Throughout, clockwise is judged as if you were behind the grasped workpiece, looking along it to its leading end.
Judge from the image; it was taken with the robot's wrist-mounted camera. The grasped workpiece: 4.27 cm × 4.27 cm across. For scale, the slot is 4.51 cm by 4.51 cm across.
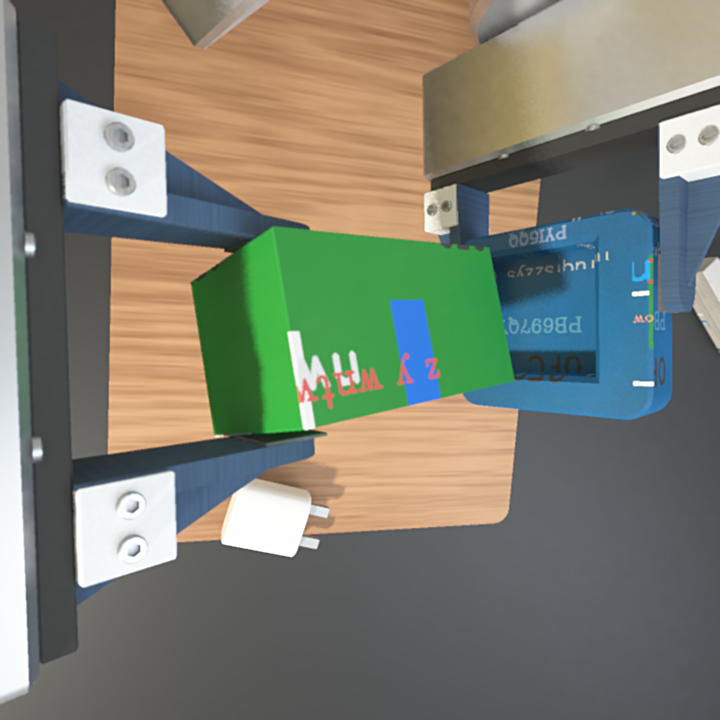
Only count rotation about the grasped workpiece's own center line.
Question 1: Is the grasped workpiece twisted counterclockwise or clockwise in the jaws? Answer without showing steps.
Counterclockwise
